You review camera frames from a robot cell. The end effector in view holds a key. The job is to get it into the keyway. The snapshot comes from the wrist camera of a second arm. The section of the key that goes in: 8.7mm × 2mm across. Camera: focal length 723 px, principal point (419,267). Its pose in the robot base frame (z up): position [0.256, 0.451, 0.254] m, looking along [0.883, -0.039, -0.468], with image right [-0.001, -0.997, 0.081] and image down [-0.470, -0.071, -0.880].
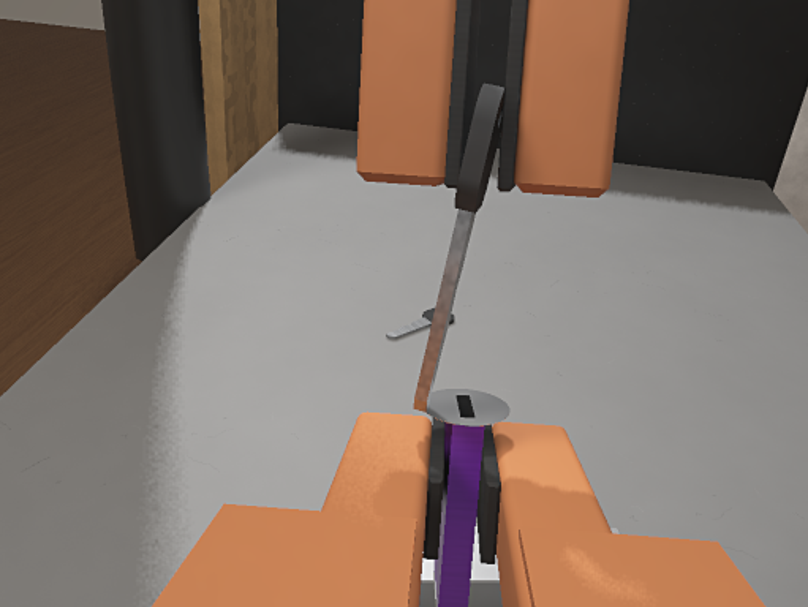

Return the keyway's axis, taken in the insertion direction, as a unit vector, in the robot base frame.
[-0.26, -0.02, -0.97]
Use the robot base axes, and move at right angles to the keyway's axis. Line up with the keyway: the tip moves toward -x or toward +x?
+x
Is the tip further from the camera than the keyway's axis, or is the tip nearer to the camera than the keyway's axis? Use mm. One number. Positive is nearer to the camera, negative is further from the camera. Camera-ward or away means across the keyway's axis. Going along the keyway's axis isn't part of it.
2.8
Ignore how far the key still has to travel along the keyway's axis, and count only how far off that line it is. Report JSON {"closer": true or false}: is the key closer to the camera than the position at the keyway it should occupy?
{"closer": true}
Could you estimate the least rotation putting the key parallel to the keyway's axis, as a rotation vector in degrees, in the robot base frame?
[-8, 0, 2]
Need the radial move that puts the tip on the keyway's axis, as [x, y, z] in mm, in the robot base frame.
[2.1, -7.3, -0.5]
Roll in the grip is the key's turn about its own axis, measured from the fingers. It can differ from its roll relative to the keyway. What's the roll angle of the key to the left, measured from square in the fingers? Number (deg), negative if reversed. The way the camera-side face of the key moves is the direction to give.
0
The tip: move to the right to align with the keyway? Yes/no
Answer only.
yes
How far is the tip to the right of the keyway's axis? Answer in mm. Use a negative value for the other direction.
-7.1
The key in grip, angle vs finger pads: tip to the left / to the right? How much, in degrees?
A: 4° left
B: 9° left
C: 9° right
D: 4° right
B
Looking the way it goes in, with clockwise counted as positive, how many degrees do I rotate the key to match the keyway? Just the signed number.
-12
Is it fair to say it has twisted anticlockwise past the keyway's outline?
No
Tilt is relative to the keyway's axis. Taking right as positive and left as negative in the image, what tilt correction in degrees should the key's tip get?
9°
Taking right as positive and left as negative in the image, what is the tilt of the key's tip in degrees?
-9°
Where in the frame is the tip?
(421,407)
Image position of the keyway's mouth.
(465,406)
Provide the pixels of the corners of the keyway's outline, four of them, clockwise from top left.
(455,395), (469,395), (475,418), (460,417)
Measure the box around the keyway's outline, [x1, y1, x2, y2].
[455, 395, 475, 418]
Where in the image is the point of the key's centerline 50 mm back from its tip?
(494,96)
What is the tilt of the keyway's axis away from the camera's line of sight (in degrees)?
67°
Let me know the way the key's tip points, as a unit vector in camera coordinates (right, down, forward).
[-0.21, 0.95, 0.22]
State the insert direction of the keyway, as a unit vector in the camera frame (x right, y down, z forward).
[-0.06, 0.97, 0.22]
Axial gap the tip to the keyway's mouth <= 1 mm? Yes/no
yes
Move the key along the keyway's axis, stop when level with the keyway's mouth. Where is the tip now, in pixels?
(420,409)
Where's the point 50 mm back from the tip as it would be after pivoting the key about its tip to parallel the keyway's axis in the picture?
(443,88)
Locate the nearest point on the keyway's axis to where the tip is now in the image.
(465,404)
